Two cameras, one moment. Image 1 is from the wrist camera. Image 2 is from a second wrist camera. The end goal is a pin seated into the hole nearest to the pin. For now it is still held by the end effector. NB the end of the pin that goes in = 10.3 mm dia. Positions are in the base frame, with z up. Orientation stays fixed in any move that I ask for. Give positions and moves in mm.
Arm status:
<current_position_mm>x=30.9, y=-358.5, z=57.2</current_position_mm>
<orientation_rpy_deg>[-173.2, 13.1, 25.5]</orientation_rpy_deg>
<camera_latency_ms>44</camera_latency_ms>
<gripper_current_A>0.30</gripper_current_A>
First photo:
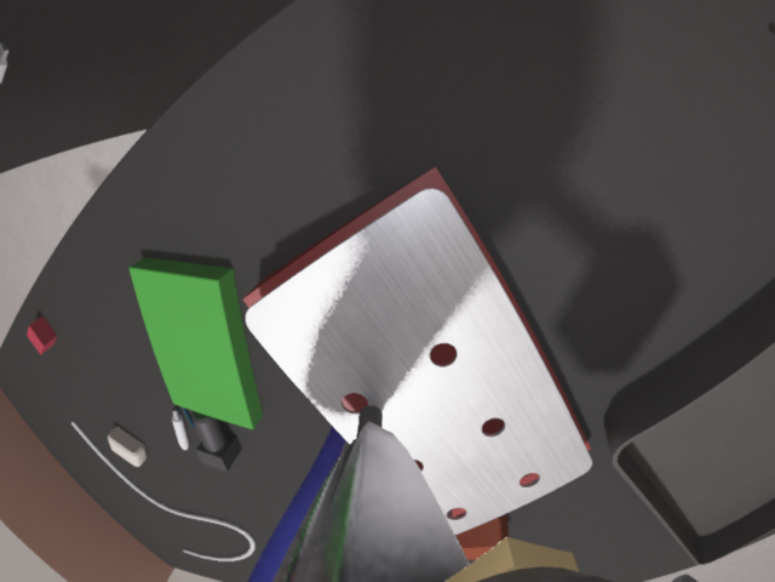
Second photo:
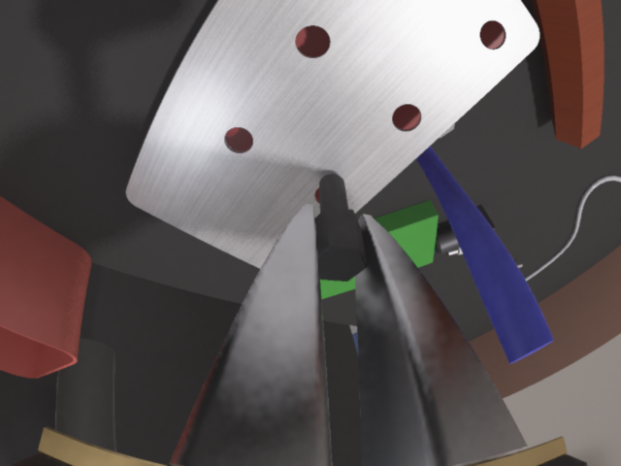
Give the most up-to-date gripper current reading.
0.30 A
